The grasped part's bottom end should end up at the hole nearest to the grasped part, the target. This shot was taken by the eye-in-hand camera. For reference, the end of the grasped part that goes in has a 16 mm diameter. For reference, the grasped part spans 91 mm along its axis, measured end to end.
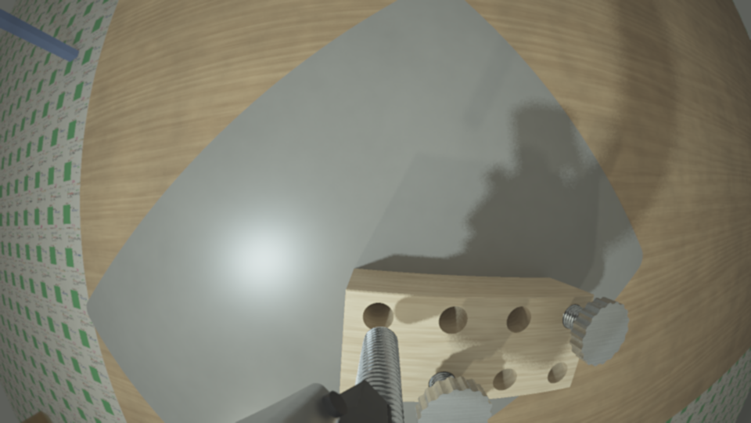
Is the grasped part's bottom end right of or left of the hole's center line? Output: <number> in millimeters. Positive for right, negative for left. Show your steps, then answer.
Tip at [380, 341], hole at [378, 317]
Gap along the axis ≈ 28.7 mm
Pushed straight in, it lands at [379, 319]
Its miss has a component of 1.6 px right
Scale that way ≈ 1.85 px/mm
Offset = 1.6 / 1.85 = 0.9 mm
Answer: 0.9

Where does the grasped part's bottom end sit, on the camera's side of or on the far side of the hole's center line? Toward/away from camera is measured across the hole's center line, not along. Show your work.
Tip at [380, 341], hole at [378, 317]
Gap along the axis ≈ 28.7 mm
Pushed straight in, it lands at [379, 319]
Its miss has a component of 2.3 px away from the camera
Scale that way ≈ 1.69 px/mm
Offset = 2.3 / 1.69 = 1.4 mm
Answer: Far side
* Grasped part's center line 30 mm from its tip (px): [378, 376]
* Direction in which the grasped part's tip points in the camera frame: [0.04, -0.02, 1.00]
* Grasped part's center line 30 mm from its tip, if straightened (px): [381, 375]
